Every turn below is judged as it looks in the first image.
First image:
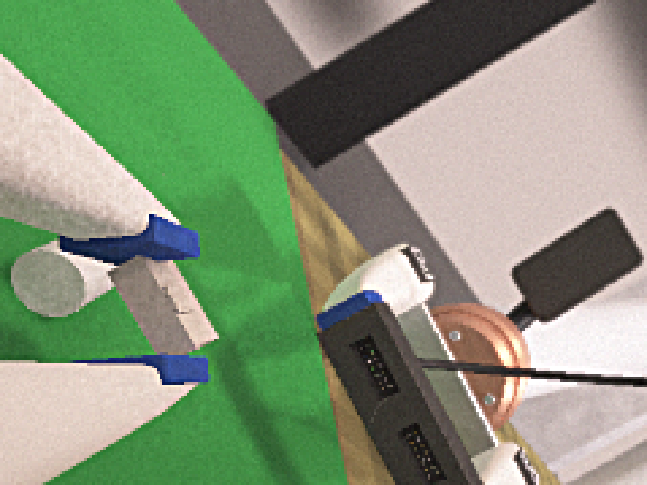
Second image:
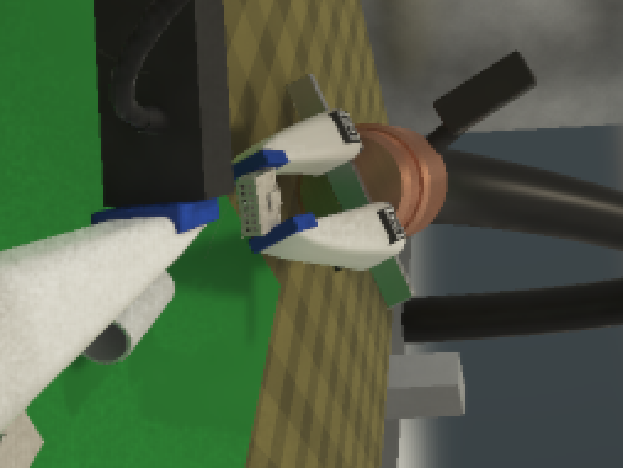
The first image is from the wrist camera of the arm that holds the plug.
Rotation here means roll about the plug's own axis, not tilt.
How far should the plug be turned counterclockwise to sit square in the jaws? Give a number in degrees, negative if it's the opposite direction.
-23
